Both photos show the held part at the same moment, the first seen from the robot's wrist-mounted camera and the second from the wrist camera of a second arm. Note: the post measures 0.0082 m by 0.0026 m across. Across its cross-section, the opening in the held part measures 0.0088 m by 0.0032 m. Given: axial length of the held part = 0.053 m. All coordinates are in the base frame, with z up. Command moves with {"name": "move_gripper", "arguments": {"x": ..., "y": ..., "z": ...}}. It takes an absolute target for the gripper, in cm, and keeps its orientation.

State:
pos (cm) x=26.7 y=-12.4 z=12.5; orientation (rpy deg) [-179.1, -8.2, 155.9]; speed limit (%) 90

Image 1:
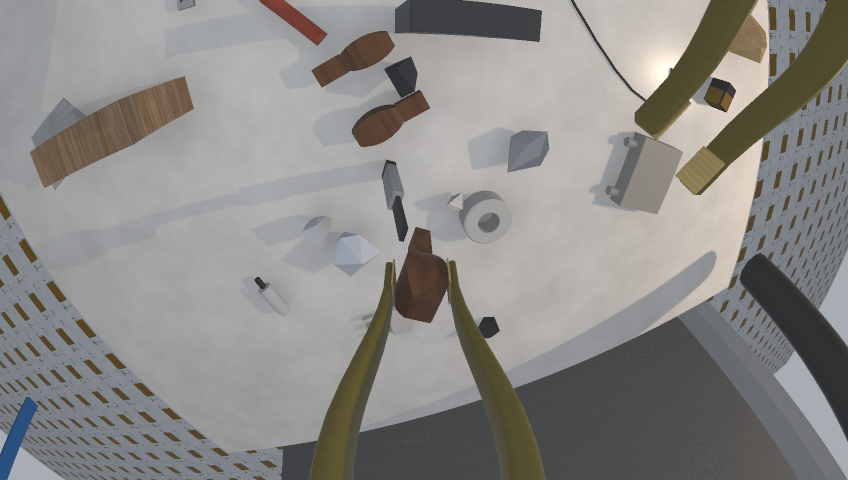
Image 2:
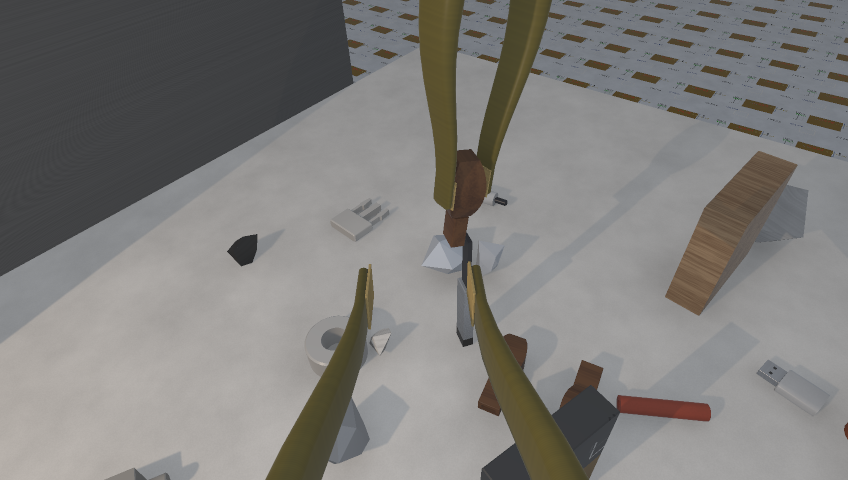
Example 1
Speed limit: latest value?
90%
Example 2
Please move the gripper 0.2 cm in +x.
{"name": "move_gripper", "arguments": {"x": 26.9, "y": -12.4, "z": 12.5}}
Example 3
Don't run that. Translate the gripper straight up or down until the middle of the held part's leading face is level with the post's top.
{"name": "move_gripper", "arguments": {"x": 26.7, "y": -12.4, "z": 12.4}}
